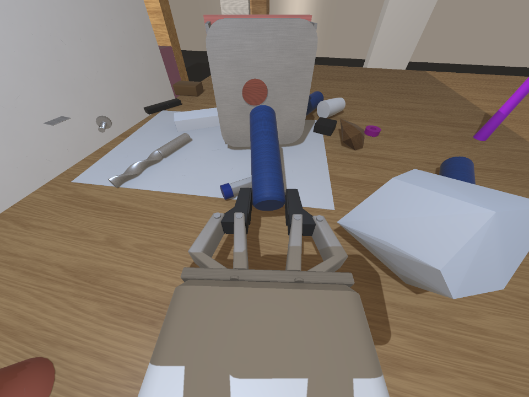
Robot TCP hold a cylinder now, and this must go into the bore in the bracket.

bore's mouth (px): [255, 93]
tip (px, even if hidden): [262, 115]
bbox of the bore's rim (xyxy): [242, 78, 267, 106]
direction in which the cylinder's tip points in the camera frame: [-0.06, -0.90, 0.43]
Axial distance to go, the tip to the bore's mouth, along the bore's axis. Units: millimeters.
Hard to tell at this size: probably 28 to 53 mm. A closer look would settle it.
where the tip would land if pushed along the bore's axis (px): [259, 103]
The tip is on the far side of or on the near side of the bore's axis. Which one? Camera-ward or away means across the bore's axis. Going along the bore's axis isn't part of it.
far side
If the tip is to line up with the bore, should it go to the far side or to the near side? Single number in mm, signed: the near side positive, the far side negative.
12
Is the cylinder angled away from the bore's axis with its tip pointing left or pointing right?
right
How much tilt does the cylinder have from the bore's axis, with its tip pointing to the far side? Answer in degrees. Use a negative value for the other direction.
-17
